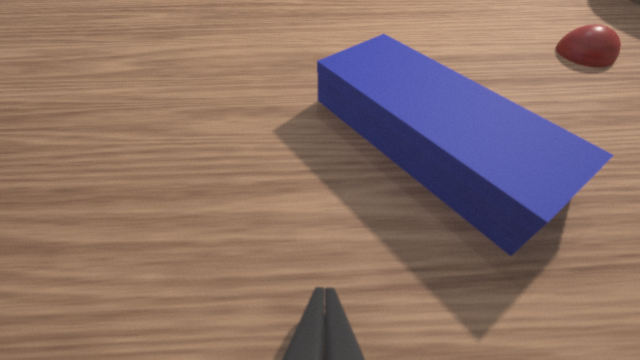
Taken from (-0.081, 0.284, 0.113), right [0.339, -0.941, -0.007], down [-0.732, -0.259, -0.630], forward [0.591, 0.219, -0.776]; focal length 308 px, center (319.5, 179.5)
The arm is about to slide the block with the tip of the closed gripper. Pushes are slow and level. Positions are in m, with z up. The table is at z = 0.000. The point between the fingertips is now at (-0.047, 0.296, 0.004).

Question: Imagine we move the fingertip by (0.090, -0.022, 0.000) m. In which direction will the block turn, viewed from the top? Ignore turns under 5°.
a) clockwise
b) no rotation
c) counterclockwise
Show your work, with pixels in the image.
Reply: The push goes from (324, 298) to (425, 142).
In the image, it goes mostly up.
The center of mass is at (434, 122). Projected to the push's height, it's at (429, 135).
The push's line passes through the center of mass.
Pushing up, through the center of mass, slides it with almost no turn.
Answer: b

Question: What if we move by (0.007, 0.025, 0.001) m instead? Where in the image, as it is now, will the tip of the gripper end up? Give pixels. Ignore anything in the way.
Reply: (267, 255)
